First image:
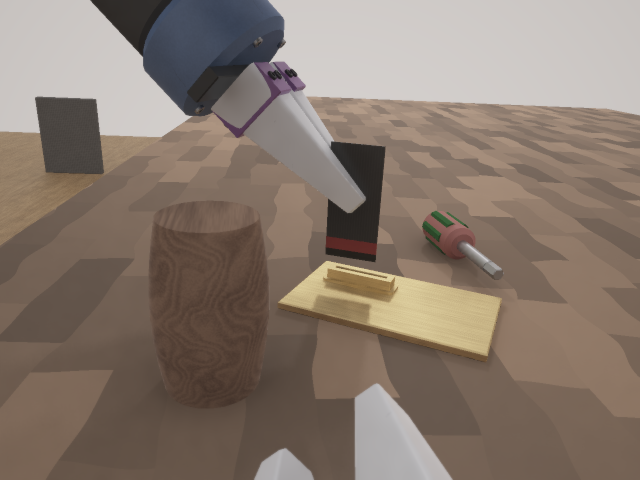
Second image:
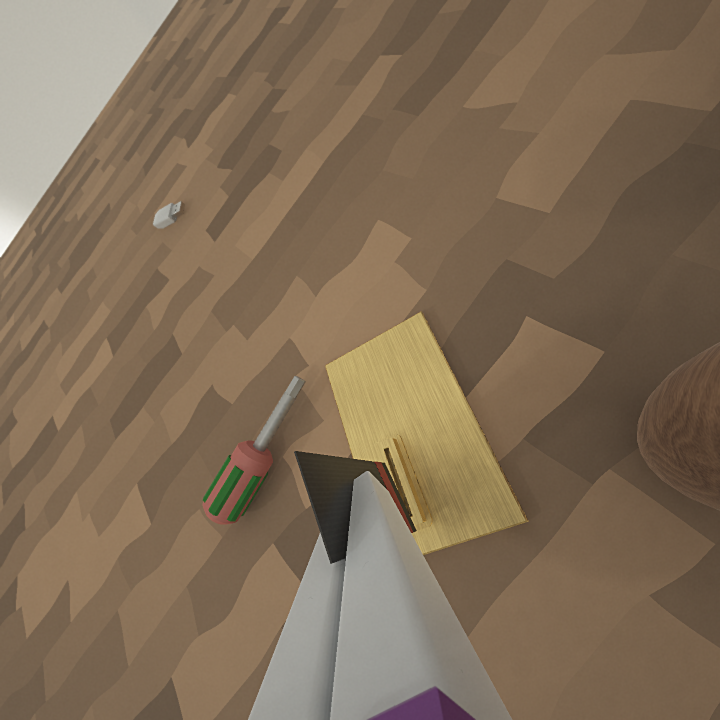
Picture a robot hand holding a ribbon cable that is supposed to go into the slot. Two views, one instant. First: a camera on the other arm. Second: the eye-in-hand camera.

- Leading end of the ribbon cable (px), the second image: [399, 495]
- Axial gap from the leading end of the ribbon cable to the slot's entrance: 7.0 mm
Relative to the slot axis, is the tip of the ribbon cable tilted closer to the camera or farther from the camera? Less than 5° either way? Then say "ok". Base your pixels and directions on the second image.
ok
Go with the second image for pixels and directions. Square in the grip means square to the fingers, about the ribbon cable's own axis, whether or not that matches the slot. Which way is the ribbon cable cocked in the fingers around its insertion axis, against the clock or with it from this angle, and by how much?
With the clock, 4°
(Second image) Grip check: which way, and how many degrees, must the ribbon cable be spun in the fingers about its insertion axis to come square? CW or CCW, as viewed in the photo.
CCW 4°
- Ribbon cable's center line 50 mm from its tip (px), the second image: [330, 501]
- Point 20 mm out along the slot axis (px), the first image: [363, 235]
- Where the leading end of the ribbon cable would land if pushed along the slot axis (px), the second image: [405, 495]
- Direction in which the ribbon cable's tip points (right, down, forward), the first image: [-0.04, 0.94, 0.35]
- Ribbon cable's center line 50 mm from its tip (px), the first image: [356, 161]
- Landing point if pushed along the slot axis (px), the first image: [349, 270]
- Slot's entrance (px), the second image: [397, 481]
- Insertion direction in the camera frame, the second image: [0.46, 0.30, 0.83]
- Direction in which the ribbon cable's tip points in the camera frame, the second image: [0.46, 0.30, 0.83]
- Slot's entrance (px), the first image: [361, 271]
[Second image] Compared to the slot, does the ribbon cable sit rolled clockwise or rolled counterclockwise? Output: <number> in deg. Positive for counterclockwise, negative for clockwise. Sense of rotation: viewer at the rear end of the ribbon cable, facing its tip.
+7
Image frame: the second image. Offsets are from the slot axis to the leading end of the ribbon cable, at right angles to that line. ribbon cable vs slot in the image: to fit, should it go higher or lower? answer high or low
high
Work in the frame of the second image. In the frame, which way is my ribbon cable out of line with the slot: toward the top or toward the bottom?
bottom
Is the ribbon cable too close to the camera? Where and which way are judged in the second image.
Yes.
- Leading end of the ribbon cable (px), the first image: [350, 258]
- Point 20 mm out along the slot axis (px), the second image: [377, 480]
